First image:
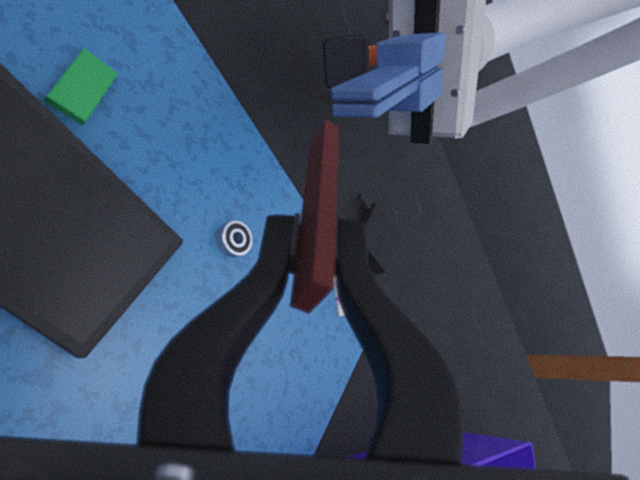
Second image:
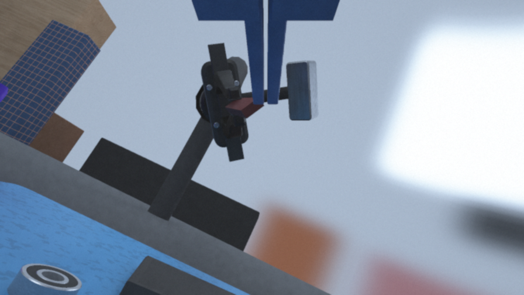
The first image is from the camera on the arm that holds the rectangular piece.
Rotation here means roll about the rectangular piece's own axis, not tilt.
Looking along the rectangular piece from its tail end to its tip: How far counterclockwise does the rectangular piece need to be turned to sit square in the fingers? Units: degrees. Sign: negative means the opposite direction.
26

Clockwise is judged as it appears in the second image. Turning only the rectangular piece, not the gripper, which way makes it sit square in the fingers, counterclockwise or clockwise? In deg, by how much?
clockwise, 26°

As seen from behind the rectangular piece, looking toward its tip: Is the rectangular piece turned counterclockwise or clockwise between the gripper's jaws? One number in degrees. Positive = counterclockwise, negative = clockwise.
-26

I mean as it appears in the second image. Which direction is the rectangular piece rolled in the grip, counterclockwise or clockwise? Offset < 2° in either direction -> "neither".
counterclockwise
